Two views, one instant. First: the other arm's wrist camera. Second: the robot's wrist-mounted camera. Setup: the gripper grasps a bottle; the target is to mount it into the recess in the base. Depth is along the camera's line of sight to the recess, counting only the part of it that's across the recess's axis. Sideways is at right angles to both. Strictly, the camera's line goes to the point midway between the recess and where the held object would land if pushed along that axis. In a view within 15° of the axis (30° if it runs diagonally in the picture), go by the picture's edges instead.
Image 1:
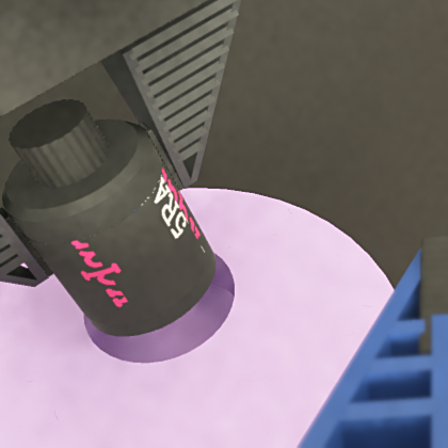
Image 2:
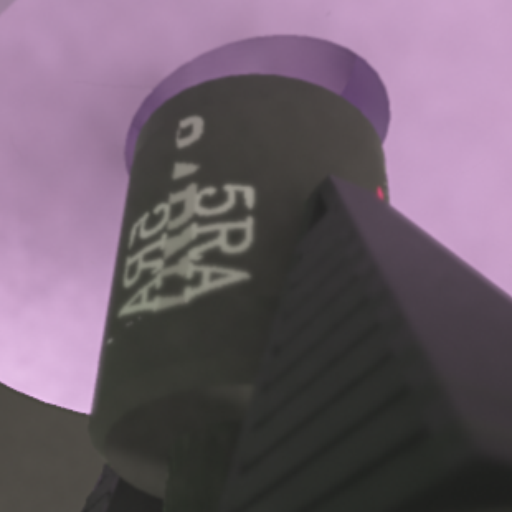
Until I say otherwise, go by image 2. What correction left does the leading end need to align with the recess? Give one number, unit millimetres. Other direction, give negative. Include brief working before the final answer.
Leading end at (260, 161), recess at (261, 144)
Gap along the axis ≈ 4.1 mm
Pushed straight in, it lands at (254, 142)
Its miss has a component of 5.8 px left
Scale that way ≈ 6.59 px/mm
Offset = 5.8 / 6.59 = 0.9 mm
Answer: -0.9
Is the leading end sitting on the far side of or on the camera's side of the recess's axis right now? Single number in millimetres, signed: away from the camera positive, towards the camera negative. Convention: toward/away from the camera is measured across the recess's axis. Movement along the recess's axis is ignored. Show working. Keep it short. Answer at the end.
Image 2: leading end at (260, 161), recess at (261, 144)
Image 1: leading end at (154, 287), recess at (160, 298)
Let g be the gap along the axis, d the offset away from image 2's camera, and s the offset to the right in image 2
s ≈ -0.9 mm
In image 2 it looks 2.4 mm out along the axis: 0.73 g + 0.68 d = 2.4
In image 1 it looks 3.5 mm out along the axis: 0.62 g - 0.63 d - 0.46 s = 3.5
Solving: g = 4.1 mm, d = -0.9 mm
Answer: -0.9
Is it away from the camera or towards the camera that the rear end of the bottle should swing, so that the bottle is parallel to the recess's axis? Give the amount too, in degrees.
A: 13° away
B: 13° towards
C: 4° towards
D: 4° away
D
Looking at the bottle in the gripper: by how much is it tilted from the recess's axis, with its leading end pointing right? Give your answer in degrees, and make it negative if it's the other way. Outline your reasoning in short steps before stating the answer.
Leading end at (260, 161)
30 mm back along its center line: (254, 332)
If it were straight, that would be at (311, 330)
The difference has a component of 54.4 px left
At about 7.92 px/mm, that's 54.4 / 7.92 = 6.9 mm
Its rear end leans asin(6.9 / 30) = 13° that way, so its leading end points right
Answer: 13
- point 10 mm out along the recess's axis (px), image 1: (151, 277)
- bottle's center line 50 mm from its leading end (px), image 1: (65, 151)
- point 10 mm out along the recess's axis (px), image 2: (275, 192)
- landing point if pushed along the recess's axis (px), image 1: (158, 296)
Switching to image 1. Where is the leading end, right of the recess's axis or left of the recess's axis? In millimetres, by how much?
left, 0.2 mm
